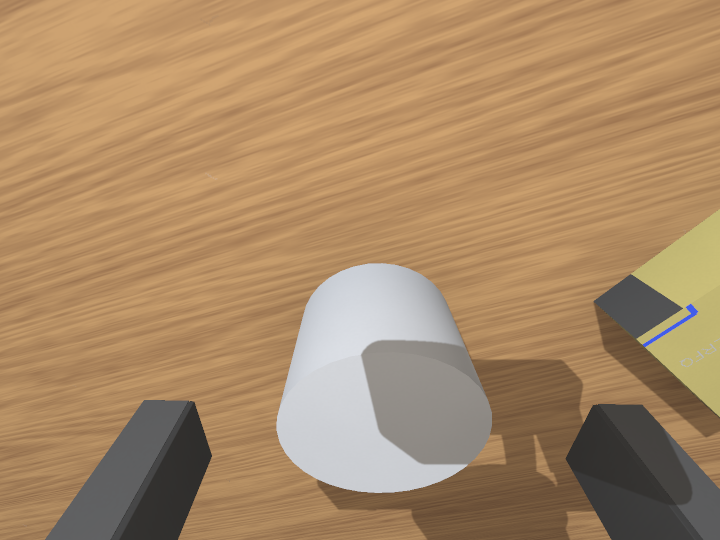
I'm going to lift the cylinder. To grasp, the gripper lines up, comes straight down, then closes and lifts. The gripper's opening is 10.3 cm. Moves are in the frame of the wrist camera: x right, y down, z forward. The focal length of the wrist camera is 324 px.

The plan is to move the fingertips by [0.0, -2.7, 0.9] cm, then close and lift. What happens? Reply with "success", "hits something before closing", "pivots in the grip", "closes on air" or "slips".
success
